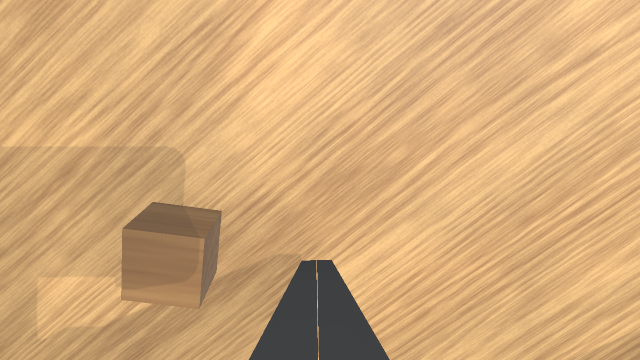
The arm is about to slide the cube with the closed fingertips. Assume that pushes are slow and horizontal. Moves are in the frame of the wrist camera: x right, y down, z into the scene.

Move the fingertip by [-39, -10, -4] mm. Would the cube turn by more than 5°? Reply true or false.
true

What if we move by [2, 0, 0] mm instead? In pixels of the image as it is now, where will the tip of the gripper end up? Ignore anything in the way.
[322, 278]

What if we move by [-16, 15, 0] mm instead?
[267, 327]

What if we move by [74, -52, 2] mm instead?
[547, 113]

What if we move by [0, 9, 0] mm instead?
[317, 306]
